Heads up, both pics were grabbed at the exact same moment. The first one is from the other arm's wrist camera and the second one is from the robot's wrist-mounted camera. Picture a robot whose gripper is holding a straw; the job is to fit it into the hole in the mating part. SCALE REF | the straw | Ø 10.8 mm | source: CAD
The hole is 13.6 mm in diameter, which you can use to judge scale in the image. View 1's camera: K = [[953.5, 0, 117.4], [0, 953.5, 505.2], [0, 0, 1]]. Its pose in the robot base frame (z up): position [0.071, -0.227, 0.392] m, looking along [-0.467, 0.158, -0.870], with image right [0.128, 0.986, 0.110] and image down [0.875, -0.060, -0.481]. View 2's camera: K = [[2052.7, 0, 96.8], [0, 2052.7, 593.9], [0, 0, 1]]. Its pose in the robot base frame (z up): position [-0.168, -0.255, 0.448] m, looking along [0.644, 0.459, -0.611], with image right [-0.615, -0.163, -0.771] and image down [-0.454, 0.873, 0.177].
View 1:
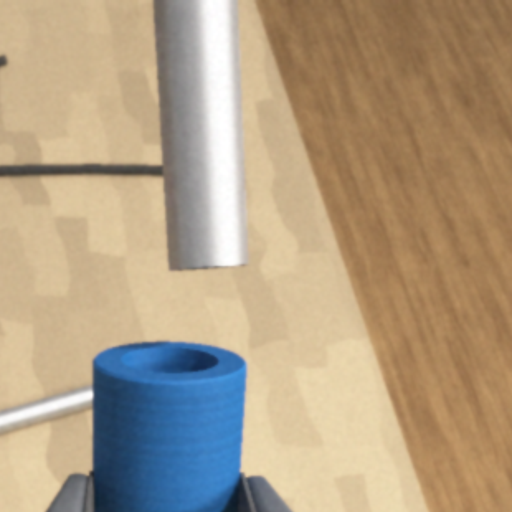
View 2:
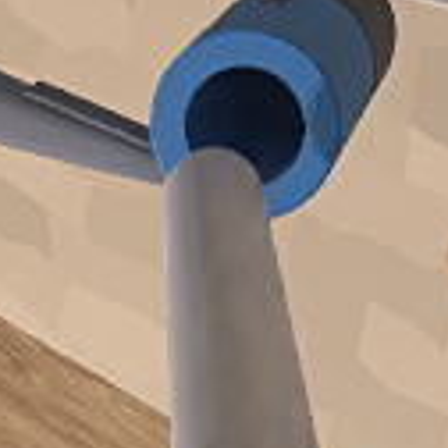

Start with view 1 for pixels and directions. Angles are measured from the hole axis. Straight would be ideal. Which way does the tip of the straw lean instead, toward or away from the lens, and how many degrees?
Toward the lens, 11°
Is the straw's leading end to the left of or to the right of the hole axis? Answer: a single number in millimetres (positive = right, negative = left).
4.8
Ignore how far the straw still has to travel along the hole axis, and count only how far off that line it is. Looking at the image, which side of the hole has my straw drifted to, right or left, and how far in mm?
Right, 4.8 mm
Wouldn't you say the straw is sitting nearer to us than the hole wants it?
No
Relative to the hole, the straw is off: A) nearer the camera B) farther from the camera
B
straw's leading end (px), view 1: [208, 267]
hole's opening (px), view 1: [169, 359]
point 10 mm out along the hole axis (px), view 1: [171, 287]
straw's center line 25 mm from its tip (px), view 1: [198, 68]
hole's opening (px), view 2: [244, 127]
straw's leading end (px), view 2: [212, 198]
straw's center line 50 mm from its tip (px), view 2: [230, 343]
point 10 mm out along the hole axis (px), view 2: [228, 148]
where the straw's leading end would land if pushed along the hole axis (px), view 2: [233, 170]
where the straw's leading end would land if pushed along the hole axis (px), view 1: [204, 358]
